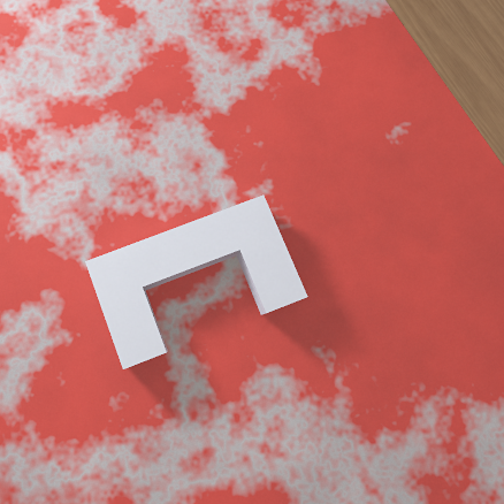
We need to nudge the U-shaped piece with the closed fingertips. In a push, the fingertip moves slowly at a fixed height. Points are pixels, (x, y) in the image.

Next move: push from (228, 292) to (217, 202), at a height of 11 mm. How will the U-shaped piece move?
It slides, and turns counterclockwise by about 30° (seen from above).
